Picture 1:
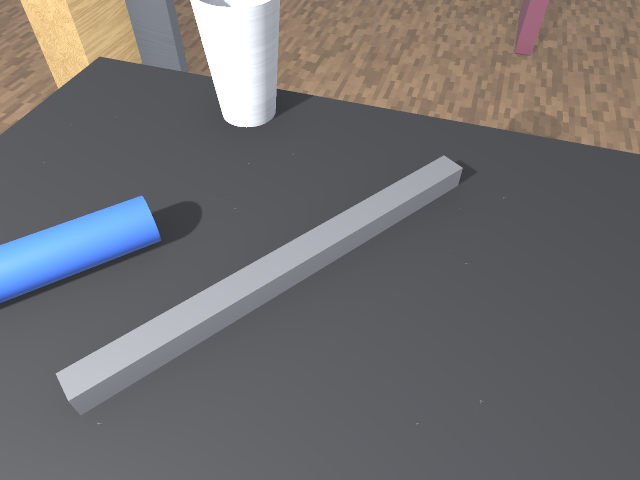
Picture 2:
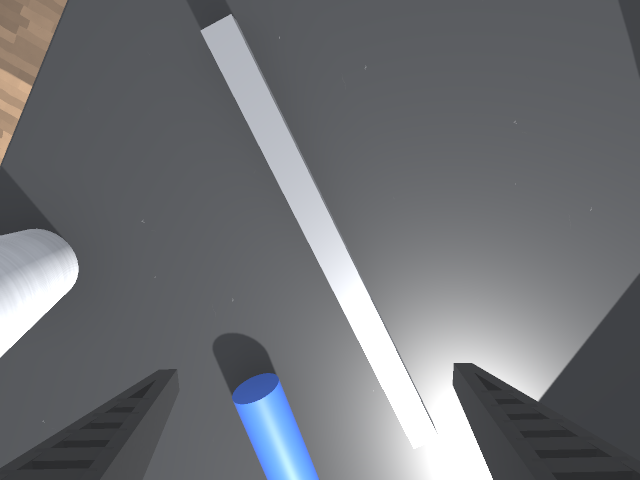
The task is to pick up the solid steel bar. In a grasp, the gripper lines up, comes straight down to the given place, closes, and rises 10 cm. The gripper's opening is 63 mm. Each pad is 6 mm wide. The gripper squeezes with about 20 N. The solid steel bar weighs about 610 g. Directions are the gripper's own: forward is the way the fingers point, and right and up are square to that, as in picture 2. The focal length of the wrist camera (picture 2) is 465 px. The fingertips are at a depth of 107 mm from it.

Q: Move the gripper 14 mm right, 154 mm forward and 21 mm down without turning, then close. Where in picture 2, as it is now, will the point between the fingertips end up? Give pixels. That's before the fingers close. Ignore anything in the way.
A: (341, 262)

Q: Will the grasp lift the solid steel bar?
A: No.

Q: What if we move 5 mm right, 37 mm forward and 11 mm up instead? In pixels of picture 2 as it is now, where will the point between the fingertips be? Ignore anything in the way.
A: (331, 278)

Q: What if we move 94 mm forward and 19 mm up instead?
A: (314, 213)

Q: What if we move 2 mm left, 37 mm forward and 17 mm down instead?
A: (310, 360)

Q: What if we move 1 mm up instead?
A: (315, 372)

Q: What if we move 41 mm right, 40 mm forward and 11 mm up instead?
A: (448, 270)

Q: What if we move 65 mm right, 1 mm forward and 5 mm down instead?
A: (594, 388)

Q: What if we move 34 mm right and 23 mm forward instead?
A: (440, 330)
